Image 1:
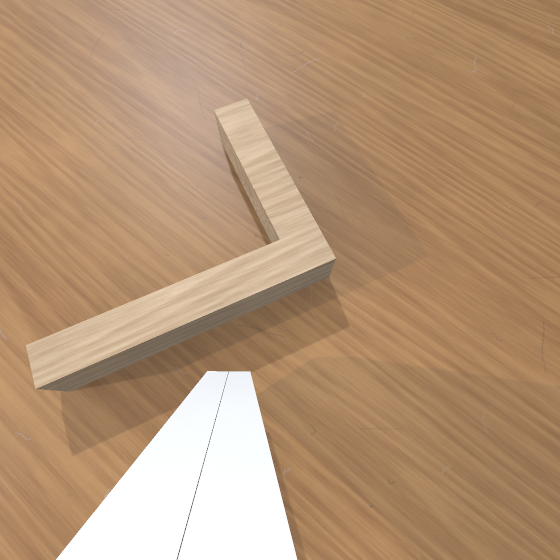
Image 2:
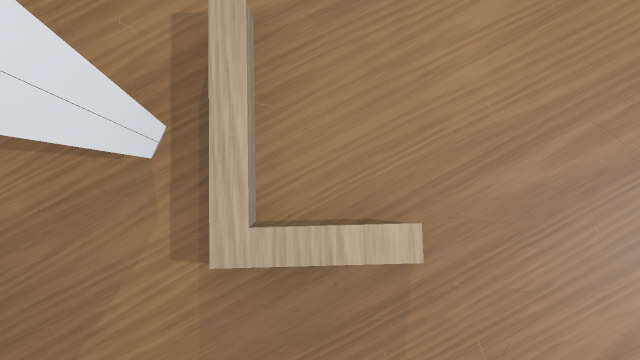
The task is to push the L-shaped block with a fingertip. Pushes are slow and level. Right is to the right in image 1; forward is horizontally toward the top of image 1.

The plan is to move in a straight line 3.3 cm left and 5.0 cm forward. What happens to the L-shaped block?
It slides, and turns clockwise by about 30° (seen from above).
